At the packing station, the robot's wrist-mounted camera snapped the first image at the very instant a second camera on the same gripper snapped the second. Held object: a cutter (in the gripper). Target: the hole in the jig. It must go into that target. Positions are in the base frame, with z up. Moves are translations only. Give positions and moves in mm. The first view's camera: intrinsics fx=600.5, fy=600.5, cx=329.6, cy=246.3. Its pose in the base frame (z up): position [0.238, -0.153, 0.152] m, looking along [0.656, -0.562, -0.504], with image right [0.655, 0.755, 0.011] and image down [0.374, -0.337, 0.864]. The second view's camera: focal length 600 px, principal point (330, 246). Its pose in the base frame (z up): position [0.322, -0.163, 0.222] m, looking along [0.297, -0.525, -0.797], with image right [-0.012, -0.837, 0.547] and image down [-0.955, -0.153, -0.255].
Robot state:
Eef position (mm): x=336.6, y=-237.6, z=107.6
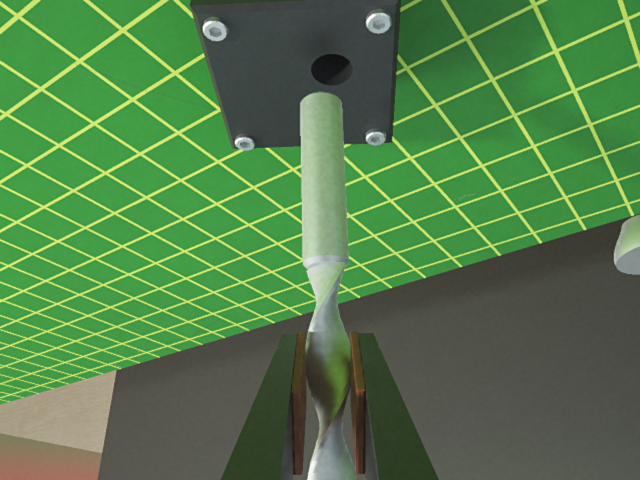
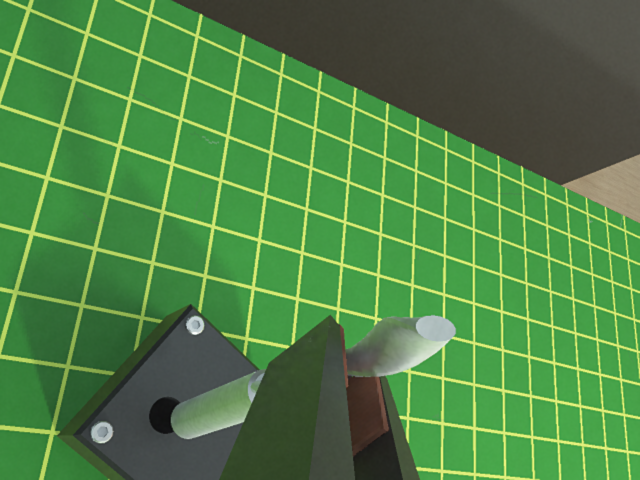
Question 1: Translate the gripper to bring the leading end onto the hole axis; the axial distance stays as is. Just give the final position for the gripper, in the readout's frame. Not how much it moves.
x=338.5, y=-235.3, z=107.6

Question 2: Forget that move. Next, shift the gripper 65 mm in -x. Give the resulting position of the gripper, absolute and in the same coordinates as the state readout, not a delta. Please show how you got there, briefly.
Now at x=336.6, y=-237.6, z=107.6
Move by x=-65.0, y=0.0, z=0.0
x: 336.6 - 65.0 = 271.6
y: -237.6 + 0.0 = -237.6
z: 107.6 + 0.0 = 107.6
Final answer: x=271.6, y=-237.6, z=107.6
